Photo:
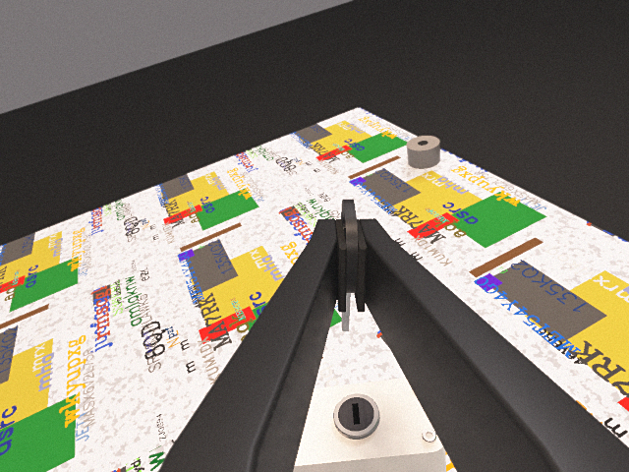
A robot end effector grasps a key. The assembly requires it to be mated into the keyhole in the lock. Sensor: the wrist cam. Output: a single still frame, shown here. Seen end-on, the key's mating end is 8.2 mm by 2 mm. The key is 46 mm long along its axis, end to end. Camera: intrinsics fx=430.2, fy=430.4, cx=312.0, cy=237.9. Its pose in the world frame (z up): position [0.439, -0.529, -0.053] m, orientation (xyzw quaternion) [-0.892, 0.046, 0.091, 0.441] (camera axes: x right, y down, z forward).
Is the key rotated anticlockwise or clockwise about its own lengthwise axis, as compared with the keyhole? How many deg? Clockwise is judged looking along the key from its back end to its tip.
0°
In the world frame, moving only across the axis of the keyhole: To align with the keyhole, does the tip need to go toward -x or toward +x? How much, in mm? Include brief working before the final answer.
Move to the right ≈ -3.7 mm, along [0.99, 0.14, 0.00]
Move further from the camera ≈ -2.6 mm, along [-0.14, 0.99, 0.00]
x: -3.7 × 0.99 + -2.6 × -0.14 = -3.3 mm
=> -x, 3.3 mm
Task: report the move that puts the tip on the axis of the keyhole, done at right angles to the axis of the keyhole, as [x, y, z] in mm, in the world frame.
[-3.3, -3.1, 0.0]
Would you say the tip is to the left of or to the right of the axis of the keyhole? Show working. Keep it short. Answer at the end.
Tip at (344, 327), keyhole at (355, 413)
Gap along the axis ≈ 47.1 mm
Pushed straight in, it lands at (363, 405)
Its miss has a component of 9.5 px to the right
Scale that way ≈ 2.54 px/mm
Offset = 9.5 / 2.54 = 3.7 mm
=> right
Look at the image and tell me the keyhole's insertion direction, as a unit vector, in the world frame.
[0.00, 0.00, -1.00]
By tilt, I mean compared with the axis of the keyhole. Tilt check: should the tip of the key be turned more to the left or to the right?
right
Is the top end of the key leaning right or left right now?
Right
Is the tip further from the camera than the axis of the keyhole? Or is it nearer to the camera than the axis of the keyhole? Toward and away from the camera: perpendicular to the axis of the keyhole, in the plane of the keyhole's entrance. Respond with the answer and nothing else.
further
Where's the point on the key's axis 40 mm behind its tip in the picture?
(349, 229)
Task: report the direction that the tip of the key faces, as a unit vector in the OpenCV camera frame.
[0.02, 0.80, 0.60]
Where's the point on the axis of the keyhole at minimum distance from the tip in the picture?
(335, 336)
